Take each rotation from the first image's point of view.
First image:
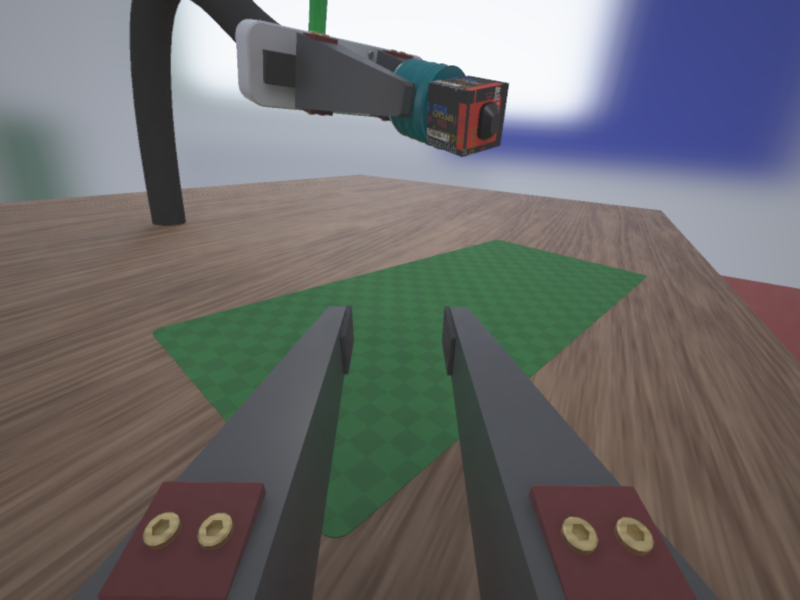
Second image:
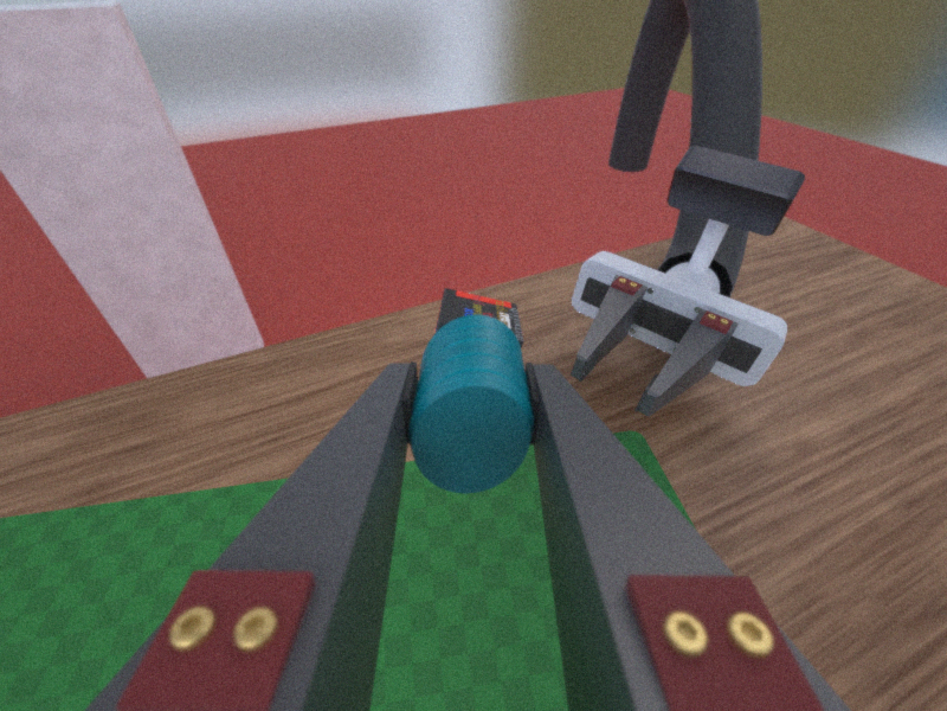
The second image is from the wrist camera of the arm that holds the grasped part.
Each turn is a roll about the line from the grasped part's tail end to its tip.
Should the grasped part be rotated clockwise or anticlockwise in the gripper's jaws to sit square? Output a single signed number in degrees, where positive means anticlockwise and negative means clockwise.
-13
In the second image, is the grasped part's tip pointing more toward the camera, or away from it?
away
